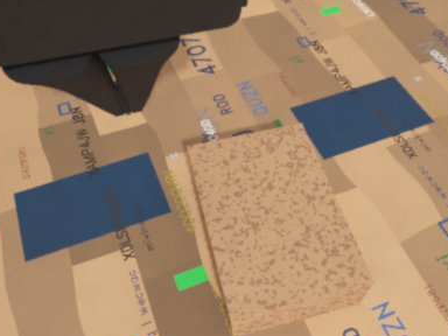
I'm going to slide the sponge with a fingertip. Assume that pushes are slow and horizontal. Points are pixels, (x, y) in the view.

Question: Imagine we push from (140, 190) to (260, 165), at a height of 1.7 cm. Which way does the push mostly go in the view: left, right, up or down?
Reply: right

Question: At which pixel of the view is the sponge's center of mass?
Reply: (270, 223)

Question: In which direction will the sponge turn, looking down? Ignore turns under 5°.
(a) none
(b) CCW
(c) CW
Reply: c
